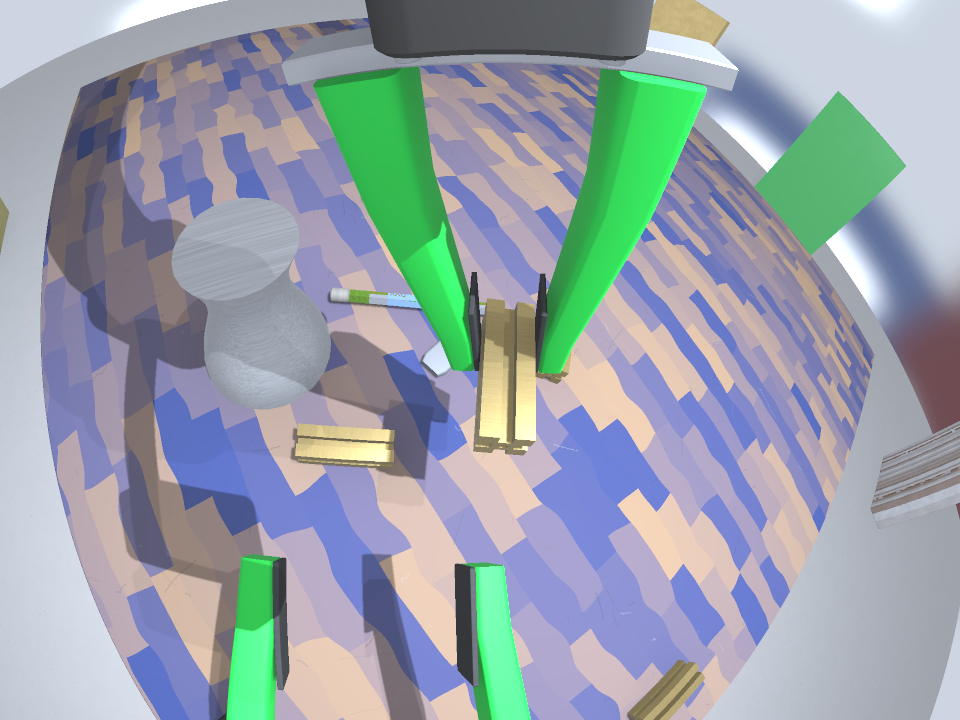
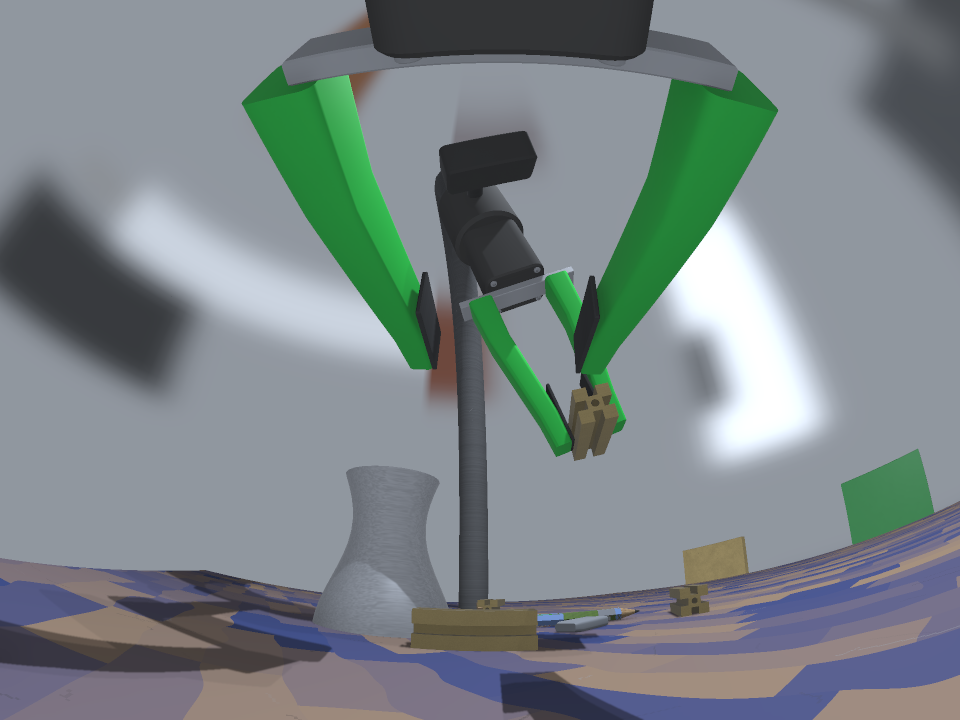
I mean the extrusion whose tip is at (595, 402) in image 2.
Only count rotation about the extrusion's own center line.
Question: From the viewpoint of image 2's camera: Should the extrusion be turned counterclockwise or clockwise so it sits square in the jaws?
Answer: counterclockwise

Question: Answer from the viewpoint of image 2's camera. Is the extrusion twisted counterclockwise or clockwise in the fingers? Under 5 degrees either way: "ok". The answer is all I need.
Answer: clockwise

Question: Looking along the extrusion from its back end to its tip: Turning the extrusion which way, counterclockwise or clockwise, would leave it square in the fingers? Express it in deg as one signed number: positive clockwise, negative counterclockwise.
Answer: 10

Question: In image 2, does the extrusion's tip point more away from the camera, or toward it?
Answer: toward

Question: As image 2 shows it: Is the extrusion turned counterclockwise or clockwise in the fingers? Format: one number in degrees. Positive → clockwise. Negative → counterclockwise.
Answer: 10
